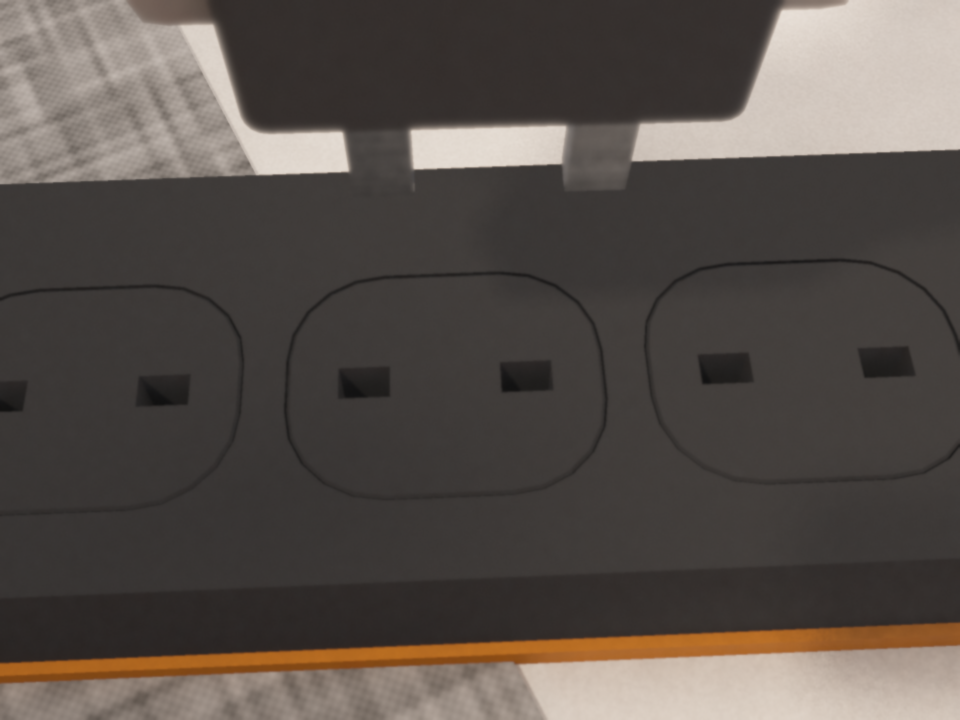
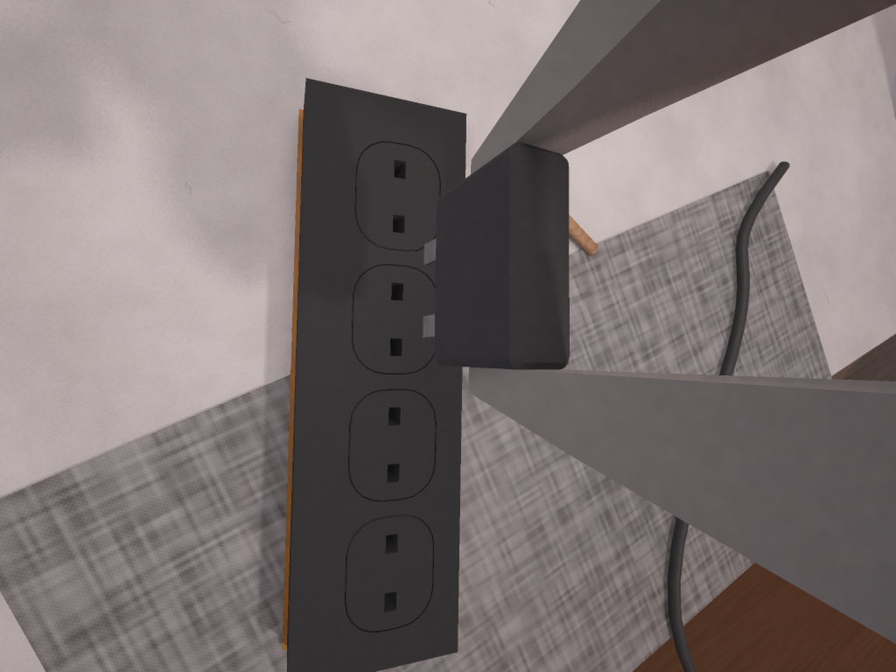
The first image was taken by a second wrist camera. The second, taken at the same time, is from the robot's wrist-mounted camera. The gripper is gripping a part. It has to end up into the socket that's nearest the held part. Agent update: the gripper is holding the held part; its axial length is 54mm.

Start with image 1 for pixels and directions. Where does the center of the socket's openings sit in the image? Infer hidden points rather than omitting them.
x=445, y=379
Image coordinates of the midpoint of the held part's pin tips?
x=488, y=179
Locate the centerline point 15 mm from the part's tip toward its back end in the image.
x=491, y=92
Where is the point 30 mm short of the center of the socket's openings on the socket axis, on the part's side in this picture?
x=437, y=249
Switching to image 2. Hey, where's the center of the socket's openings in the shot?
x=396, y=319
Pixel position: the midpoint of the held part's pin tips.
x=428, y=291
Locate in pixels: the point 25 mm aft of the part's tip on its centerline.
x=470, y=278
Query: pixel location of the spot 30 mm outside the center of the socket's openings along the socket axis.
x=418, y=313
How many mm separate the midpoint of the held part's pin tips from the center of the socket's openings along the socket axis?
41.8 mm
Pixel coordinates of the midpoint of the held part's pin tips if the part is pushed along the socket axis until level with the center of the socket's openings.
x=396, y=304
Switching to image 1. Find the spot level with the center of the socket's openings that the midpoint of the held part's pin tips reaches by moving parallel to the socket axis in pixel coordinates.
x=488, y=375
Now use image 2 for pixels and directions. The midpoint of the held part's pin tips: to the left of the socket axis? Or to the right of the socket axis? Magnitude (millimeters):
0.1 mm left
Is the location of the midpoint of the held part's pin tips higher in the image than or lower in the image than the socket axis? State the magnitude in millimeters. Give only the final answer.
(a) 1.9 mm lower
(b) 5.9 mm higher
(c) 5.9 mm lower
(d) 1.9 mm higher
b
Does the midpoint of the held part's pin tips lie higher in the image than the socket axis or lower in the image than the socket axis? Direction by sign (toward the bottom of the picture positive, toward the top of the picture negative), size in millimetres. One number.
-5.9
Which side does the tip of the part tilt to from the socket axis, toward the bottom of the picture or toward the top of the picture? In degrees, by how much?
1° down
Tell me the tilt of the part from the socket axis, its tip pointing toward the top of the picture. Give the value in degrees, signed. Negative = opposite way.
-1
